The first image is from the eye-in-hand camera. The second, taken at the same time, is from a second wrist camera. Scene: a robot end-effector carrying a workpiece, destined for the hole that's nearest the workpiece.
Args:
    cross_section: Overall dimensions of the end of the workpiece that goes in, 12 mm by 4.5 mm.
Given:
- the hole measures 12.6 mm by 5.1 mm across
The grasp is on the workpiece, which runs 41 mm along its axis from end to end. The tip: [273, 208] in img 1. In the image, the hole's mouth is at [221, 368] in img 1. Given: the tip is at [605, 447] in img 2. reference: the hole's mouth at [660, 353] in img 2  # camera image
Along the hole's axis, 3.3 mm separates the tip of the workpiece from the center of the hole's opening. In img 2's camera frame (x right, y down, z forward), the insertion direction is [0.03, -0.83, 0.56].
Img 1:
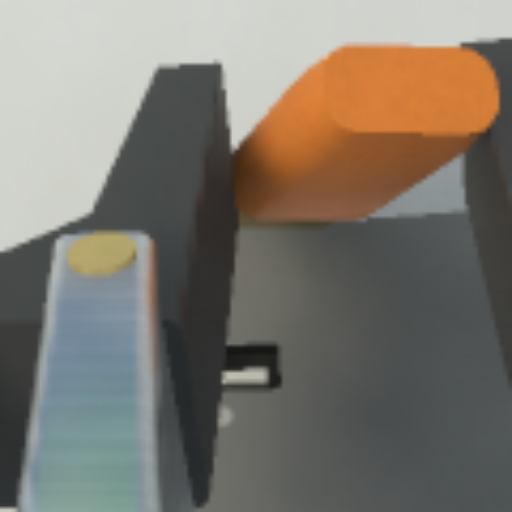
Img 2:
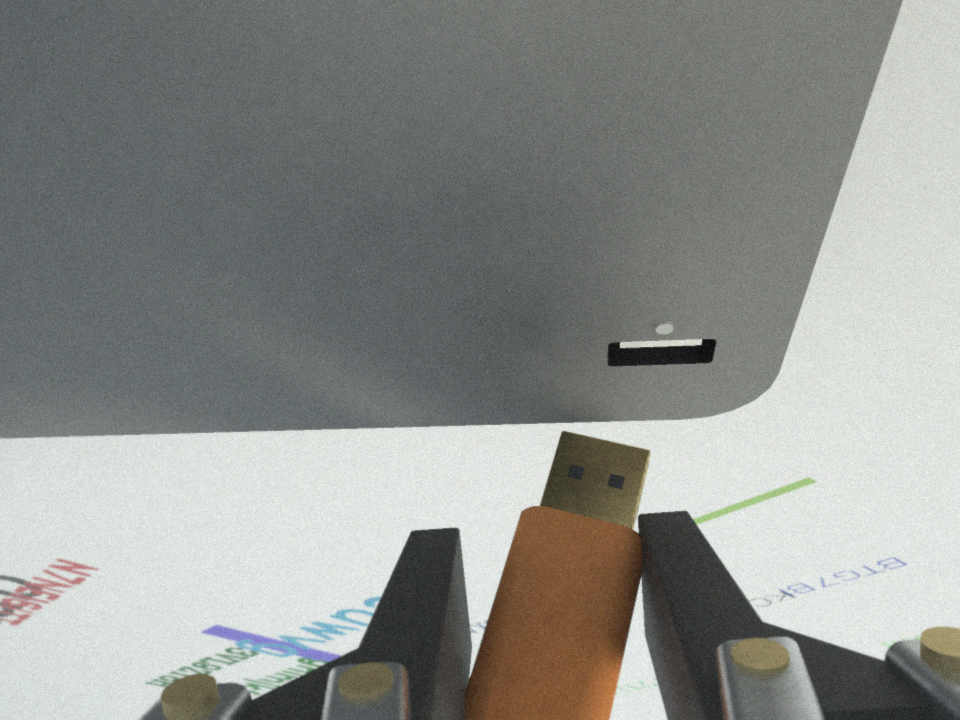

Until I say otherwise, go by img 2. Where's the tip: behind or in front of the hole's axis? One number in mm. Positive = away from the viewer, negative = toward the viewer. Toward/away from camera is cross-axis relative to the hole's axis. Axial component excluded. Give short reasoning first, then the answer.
Tip at [605, 447], hole at [660, 353]
Gap along the axis ≈ 3.3 mm
Pushed straight in, it lands at [604, 425]
Its miss has a component of 67.9 px away from the viewer
Scale that way ≈ 4.13 px/mm
Offset = 67.9 / 4.13 = 16.4 mm
Answer: 16.4
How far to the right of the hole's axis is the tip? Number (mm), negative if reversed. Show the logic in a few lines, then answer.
Tip at [605, 447], hole at [660, 353]
Gap along the axis ≈ 3.3 mm
Pushed straight in, it lands at [604, 425]
Its miss has a component of 62.3 px to the left
Scale that way ≈ 7.92 px/mm
Offset = 62.3 / 7.92 = 7.9 mm
Answer: -7.9
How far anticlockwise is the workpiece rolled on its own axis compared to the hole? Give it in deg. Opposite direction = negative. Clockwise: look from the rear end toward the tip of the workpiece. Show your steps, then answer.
Across its tip, its midline runs from [562, 437] to [650, 457]
Matched to the hole, that would run from [562, 437] to [650, 457]
So it's rolled about 0°
Answer: 0
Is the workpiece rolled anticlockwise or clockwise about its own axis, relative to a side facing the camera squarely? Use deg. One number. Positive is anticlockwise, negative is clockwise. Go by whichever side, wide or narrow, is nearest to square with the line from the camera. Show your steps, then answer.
Across its tip, its midline runs from [562, 437] to [650, 457]
Square to the camera, that would run from [562, 435] to [649, 459]
So it's rolled about 6° anticlockwise
Answer: 6
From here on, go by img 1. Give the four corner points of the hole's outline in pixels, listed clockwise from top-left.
[162, 347], [279, 342], [281, 388], [163, 393]
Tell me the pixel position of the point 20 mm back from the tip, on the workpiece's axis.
[329, 161]
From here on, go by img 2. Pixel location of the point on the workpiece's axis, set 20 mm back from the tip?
[568, 586]
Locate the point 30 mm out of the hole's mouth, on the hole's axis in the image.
[688, 598]
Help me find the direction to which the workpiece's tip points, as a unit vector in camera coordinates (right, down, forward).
[0.30, -0.81, 0.51]
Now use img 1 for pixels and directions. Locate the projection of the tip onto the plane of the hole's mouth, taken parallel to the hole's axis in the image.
[273, 215]
